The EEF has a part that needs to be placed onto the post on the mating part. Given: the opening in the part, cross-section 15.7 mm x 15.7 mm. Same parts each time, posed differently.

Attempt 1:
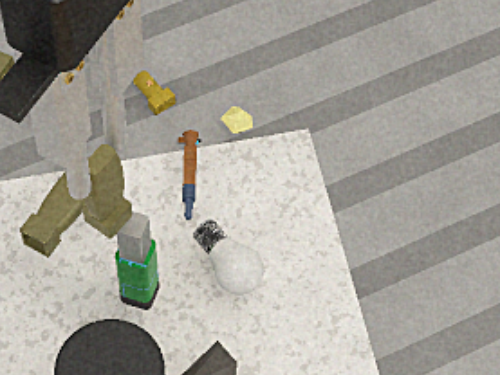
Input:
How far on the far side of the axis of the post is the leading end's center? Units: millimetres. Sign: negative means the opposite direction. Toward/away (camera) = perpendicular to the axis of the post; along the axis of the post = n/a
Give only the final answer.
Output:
5.3
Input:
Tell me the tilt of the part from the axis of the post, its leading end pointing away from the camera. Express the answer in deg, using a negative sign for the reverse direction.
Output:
3

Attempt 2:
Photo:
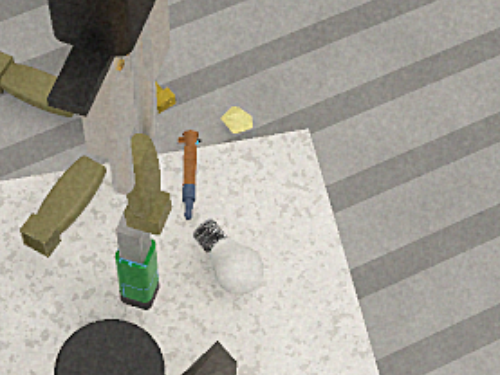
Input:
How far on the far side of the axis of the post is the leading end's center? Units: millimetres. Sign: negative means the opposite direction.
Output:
-4.2
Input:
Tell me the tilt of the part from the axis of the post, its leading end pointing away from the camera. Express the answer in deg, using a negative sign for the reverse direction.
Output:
-1

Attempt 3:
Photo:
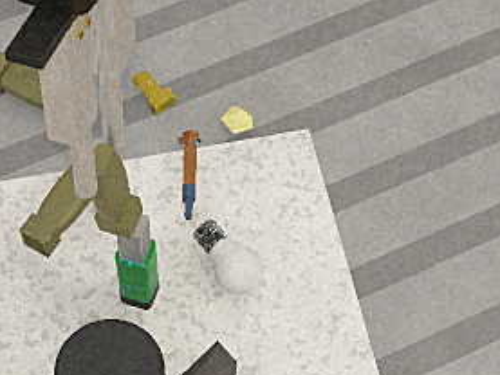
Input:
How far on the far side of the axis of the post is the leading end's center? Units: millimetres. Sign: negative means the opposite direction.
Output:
-0.2
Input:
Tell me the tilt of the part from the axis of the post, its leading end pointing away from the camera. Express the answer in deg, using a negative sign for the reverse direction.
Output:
2

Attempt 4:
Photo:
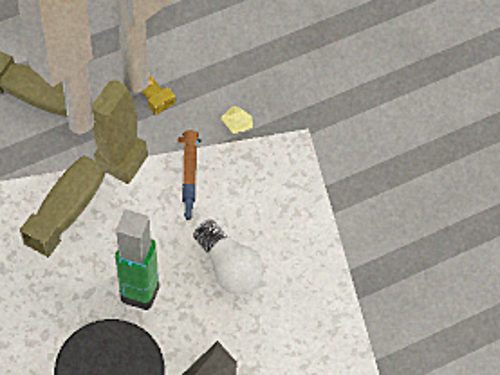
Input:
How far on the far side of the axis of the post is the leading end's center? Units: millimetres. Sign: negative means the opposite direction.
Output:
-0.2
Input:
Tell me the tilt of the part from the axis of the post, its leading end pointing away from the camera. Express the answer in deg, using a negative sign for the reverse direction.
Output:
6

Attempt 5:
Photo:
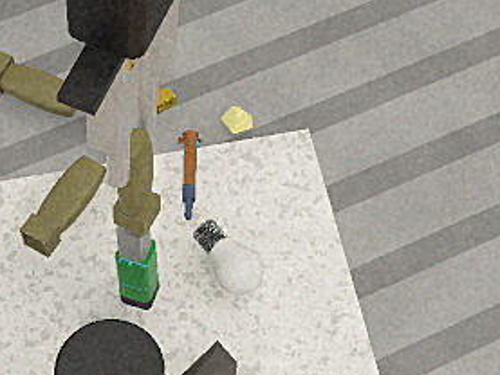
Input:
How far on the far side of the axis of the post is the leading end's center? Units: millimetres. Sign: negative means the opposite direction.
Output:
-1.3
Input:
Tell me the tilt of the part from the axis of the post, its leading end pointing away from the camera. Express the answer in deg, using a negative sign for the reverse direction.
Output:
-4

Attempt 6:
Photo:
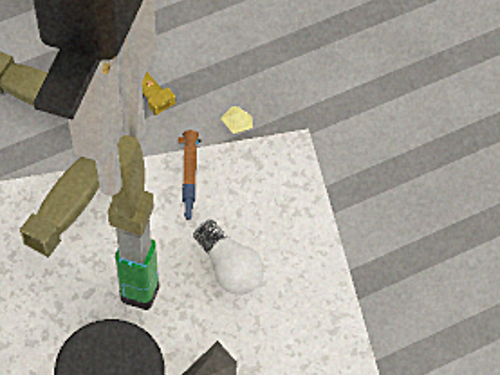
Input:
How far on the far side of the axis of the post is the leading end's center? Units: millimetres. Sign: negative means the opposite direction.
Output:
0.0
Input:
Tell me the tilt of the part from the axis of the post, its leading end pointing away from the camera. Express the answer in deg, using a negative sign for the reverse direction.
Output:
0
